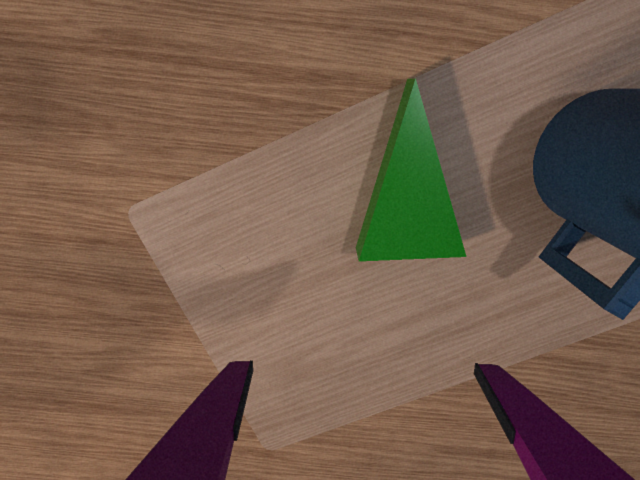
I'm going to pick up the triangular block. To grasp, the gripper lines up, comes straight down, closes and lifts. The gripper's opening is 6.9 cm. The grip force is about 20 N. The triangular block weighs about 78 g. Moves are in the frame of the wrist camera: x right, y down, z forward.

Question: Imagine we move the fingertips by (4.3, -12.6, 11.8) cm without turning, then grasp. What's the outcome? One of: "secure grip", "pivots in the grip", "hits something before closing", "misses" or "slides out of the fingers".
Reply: secure grip

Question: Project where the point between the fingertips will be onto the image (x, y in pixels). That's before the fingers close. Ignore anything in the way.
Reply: (420, 85)

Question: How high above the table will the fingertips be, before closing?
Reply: 1.4 cm
